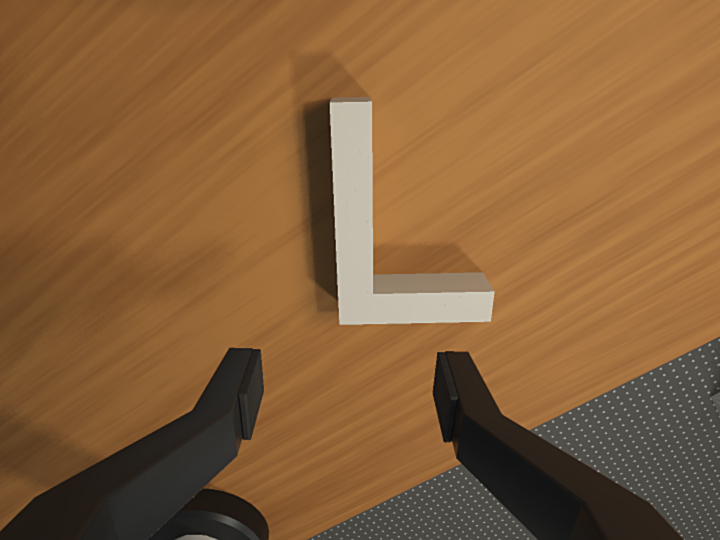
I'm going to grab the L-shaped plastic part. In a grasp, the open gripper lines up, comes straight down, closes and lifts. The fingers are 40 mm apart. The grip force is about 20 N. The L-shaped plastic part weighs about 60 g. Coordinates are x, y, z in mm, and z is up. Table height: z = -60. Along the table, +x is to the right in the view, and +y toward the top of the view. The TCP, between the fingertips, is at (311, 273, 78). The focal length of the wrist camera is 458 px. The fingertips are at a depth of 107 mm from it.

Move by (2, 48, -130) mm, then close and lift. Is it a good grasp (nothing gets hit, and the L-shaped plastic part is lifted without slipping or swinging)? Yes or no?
Yes

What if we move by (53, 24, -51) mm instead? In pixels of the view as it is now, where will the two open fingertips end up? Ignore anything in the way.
(456, 203) and (583, 205)

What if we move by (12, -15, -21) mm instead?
(321, 366) and (460, 368)

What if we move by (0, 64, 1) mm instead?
(226, 66) and (461, 73)

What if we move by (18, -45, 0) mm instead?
(341, 503) and (486, 504)
